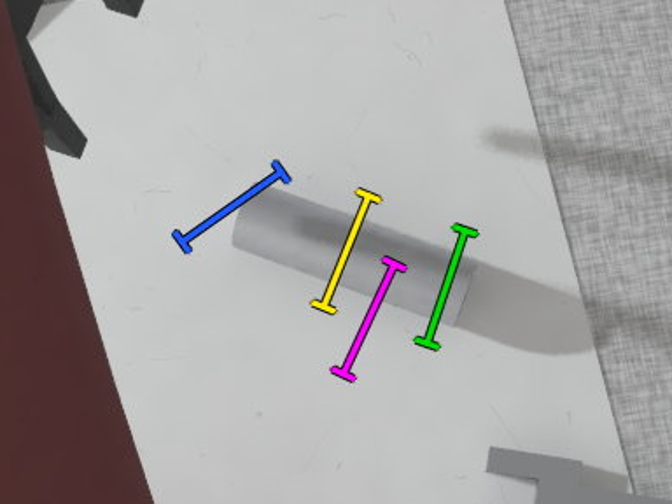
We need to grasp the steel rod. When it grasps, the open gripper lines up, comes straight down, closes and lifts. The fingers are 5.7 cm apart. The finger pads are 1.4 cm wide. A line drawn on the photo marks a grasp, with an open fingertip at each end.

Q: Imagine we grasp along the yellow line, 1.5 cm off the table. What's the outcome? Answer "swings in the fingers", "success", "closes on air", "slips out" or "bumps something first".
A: success
